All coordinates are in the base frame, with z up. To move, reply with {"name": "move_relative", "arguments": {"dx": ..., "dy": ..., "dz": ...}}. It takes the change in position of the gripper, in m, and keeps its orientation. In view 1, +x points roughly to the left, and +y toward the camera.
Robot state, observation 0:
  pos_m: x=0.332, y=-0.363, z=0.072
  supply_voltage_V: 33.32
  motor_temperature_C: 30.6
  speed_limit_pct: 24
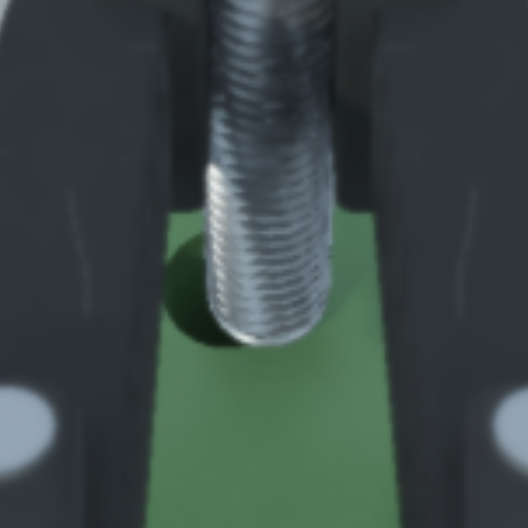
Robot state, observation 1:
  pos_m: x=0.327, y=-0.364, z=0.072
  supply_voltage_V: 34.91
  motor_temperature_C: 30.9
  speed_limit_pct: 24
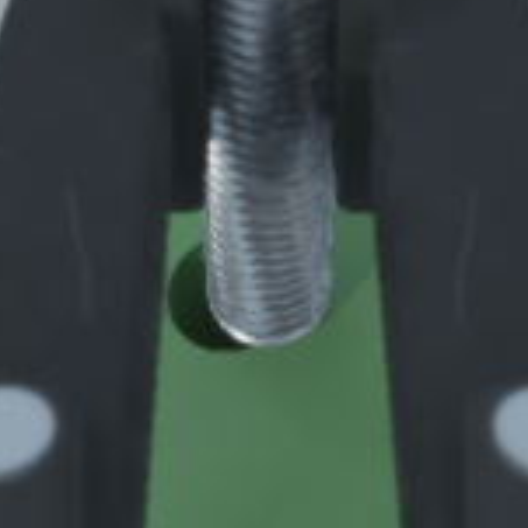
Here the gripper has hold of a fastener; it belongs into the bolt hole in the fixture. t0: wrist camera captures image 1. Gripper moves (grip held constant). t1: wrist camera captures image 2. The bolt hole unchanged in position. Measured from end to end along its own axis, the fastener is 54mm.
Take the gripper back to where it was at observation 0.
{"name": "move_relative", "arguments": {"dx": 0.005, "dy": 0.001, "dz": 0.000}}
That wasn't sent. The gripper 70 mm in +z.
{"name": "move_relative", "arguments": {"dx": 0.000, "dy": 0.000, "dz": 0.070}}
